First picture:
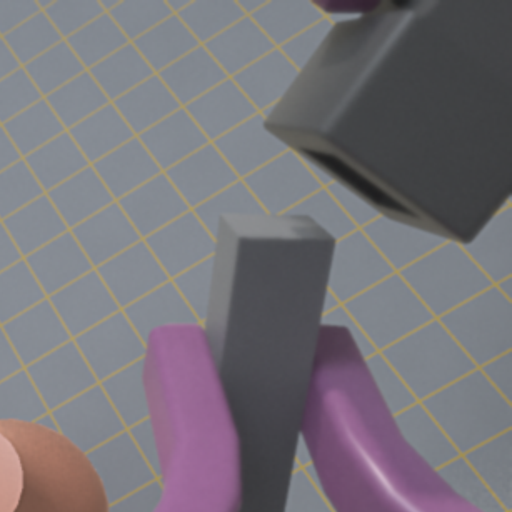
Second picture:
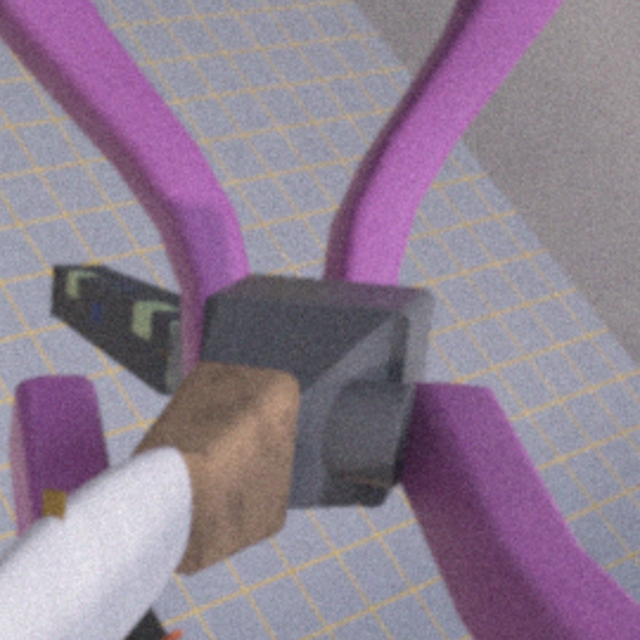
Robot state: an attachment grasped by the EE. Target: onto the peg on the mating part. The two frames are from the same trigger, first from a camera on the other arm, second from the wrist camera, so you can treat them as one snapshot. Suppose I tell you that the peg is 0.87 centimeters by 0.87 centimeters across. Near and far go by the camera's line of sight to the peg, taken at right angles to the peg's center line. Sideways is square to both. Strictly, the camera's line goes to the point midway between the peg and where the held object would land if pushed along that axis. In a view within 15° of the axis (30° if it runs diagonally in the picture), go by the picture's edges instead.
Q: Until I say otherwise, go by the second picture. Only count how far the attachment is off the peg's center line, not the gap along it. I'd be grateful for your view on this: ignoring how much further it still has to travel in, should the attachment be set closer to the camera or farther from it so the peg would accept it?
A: farther
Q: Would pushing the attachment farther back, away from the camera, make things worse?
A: No
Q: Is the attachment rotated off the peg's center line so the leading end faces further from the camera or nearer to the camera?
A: further
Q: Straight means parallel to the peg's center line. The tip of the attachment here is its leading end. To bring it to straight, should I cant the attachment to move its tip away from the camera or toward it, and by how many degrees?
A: Tip toward the camera, 28°
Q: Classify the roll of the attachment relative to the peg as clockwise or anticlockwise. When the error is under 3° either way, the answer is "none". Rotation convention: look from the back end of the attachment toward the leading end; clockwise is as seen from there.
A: none
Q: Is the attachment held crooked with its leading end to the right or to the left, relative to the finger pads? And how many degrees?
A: 32° right
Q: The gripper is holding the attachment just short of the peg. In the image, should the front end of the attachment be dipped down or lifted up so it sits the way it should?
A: down
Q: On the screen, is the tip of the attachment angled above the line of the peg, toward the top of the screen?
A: Yes
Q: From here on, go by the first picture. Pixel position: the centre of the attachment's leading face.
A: [357, 181]
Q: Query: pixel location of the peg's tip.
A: [275, 225]
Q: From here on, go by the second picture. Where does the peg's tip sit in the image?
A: [346, 433]
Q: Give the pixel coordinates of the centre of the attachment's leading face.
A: [326, 371]
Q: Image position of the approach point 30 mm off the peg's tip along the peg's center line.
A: [501, 516]
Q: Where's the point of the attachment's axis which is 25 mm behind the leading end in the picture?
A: [237, 448]
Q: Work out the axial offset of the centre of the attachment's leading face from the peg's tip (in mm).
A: 5.7
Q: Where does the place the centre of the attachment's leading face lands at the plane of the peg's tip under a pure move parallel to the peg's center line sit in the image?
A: [305, 362]
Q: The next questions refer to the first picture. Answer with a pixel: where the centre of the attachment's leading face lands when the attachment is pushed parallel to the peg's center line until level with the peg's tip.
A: [344, 246]
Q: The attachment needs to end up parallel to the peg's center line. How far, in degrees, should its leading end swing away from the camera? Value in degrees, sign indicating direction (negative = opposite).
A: 18
